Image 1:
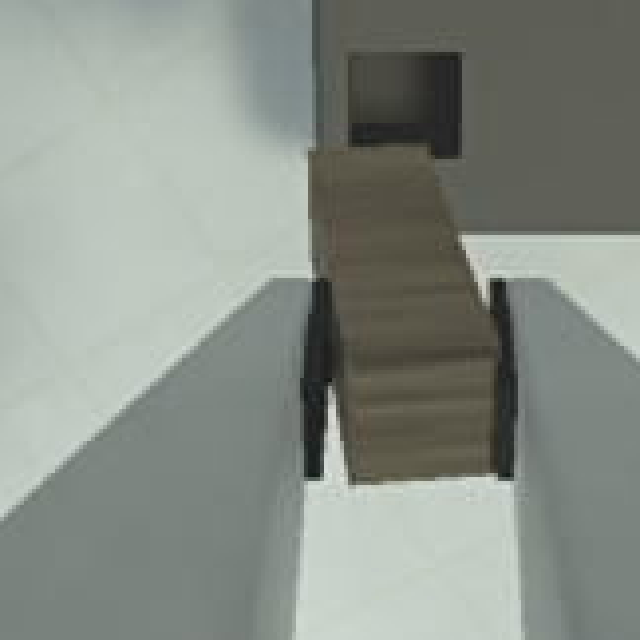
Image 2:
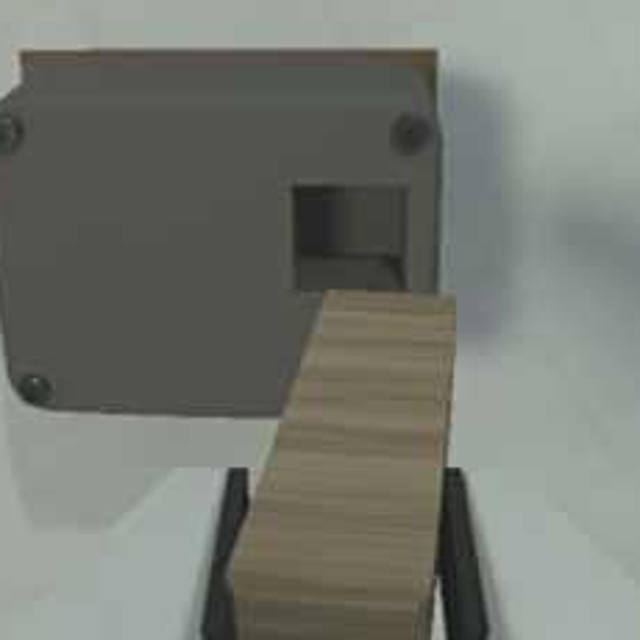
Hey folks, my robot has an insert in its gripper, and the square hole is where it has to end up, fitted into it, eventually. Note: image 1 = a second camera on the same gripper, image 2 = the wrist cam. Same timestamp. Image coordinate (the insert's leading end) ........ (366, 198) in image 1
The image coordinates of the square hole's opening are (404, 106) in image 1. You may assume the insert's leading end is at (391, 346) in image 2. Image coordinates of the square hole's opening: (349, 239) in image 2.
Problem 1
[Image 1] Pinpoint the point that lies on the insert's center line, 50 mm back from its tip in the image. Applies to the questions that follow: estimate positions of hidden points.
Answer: (413, 380)

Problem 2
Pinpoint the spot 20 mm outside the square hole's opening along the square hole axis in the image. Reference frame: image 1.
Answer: (404, 152)

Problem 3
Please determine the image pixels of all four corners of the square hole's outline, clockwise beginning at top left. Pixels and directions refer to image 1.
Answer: (346, 52), (462, 52), (461, 159), (348, 159)

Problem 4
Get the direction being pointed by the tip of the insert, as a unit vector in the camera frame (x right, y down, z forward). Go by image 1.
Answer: [-0.13, -0.47, 0.87]

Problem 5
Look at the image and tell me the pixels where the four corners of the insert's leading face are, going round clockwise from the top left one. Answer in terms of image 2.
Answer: (336, 293), (449, 299), (445, 397), (336, 391)

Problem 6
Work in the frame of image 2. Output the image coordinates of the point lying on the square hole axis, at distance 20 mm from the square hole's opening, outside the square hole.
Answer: (350, 290)

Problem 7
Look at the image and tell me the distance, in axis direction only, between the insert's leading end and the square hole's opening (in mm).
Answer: 37.5 mm

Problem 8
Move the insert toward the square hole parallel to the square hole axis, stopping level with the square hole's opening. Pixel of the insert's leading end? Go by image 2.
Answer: (382, 241)

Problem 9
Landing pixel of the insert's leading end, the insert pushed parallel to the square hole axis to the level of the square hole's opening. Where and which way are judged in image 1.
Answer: (372, 104)

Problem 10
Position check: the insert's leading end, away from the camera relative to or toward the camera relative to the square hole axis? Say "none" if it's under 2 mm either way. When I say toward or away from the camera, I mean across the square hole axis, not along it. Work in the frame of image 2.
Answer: none

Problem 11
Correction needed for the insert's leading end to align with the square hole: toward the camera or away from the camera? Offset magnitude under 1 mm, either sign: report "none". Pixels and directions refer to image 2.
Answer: none

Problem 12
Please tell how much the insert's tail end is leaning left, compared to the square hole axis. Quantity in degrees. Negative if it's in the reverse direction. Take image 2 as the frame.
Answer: +8

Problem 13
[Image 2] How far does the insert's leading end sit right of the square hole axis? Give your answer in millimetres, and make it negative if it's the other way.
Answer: +5.3

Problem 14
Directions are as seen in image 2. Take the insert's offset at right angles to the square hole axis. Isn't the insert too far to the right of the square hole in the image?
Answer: Yes

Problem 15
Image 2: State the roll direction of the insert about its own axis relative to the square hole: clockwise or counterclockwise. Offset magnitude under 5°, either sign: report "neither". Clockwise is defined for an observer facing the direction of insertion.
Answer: neither

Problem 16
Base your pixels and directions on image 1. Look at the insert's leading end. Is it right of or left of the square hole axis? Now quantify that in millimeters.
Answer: left, 5.4 mm

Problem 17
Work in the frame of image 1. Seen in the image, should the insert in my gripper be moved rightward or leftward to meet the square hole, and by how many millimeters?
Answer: Rightward, 5.4 mm

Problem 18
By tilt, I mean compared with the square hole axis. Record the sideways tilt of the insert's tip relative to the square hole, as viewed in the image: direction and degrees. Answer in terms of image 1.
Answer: Left, 7°
